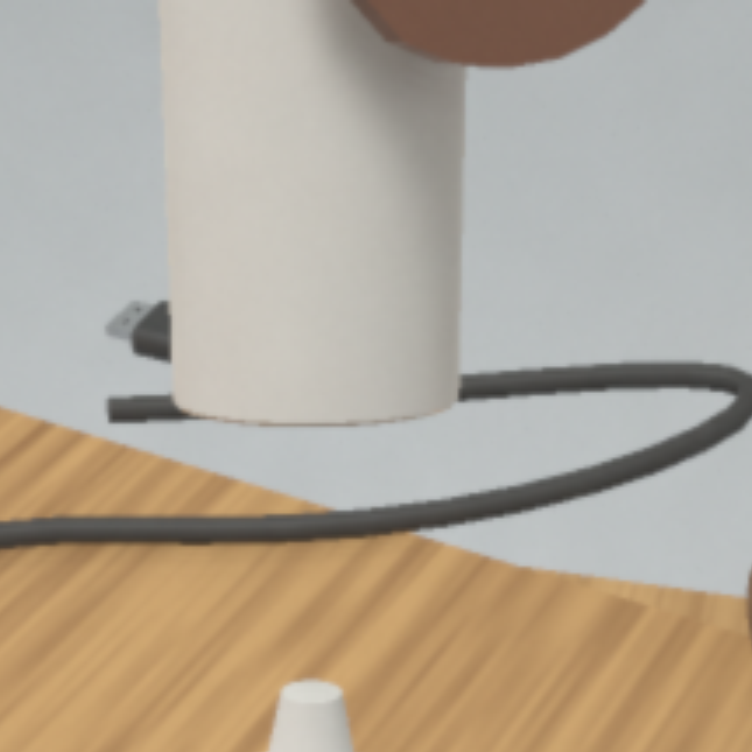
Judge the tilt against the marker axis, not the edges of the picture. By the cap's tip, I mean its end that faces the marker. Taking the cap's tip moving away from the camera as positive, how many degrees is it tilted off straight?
-3.2°
